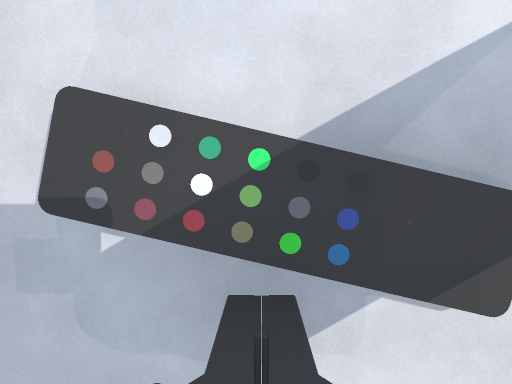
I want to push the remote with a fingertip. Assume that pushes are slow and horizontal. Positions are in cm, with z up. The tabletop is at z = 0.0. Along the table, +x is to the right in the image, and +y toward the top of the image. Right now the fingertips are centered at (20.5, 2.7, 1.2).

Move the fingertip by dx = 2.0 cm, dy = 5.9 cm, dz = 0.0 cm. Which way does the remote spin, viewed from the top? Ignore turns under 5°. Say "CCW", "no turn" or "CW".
CCW

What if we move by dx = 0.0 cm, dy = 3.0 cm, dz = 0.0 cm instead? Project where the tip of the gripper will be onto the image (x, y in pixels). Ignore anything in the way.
(261, 237)

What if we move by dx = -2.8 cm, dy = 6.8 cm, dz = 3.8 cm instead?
(138, 109)
